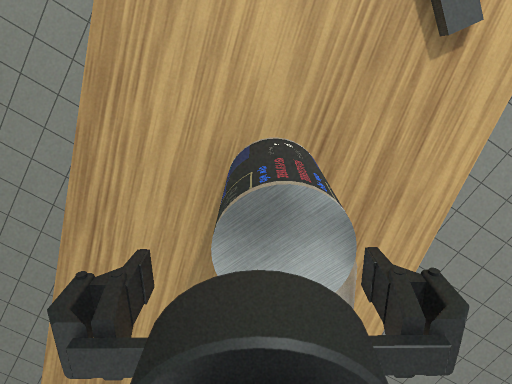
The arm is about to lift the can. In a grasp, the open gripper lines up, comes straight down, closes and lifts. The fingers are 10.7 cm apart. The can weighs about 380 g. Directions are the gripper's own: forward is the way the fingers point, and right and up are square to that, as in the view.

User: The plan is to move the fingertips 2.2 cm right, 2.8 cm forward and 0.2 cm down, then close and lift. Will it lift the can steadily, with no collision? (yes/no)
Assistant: yes
